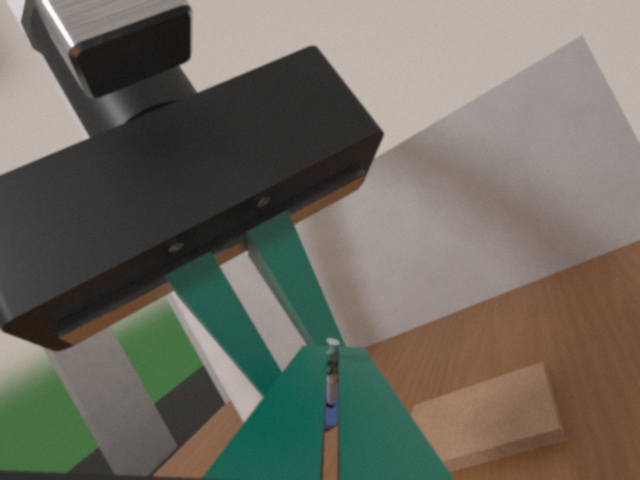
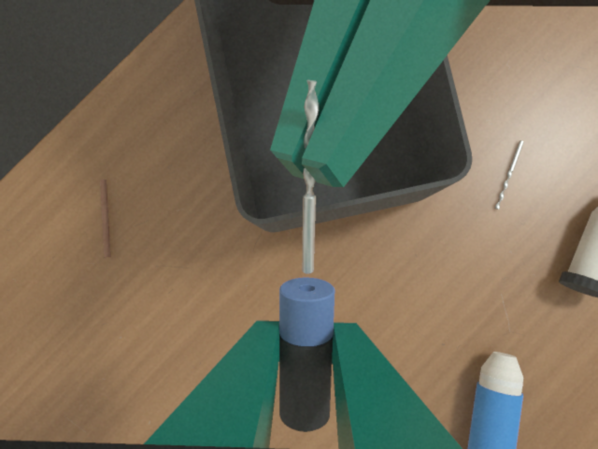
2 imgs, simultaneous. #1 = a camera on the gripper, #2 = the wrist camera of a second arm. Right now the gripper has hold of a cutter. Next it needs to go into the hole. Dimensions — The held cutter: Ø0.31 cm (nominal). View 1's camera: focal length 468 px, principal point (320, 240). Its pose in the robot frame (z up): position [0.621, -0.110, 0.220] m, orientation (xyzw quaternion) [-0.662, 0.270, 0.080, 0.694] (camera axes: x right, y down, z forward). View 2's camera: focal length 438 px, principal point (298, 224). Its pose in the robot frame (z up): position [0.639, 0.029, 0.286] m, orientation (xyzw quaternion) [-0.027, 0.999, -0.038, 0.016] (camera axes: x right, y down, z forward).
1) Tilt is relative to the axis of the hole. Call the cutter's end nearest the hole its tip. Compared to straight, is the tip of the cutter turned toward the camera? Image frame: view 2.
No
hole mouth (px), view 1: (330, 401)
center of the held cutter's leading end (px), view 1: (332, 399)
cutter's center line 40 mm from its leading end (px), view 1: (332, 353)
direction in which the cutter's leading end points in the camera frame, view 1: [0.02, 0.56, 0.83]
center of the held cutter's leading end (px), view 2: (307, 271)
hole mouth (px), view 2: (307, 287)
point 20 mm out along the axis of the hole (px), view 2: (308, 214)
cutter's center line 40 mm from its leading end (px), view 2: (311, 116)
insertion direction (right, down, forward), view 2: [-0.01, 0.96, 0.28]
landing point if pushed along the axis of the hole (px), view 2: (307, 287)
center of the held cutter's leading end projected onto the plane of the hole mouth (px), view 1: (330, 401)

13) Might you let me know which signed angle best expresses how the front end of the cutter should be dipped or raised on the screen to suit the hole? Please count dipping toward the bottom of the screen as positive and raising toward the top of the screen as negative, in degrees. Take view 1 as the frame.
-8°

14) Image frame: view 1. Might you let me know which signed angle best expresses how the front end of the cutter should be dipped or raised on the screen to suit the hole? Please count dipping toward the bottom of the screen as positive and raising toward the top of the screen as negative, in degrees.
-8°
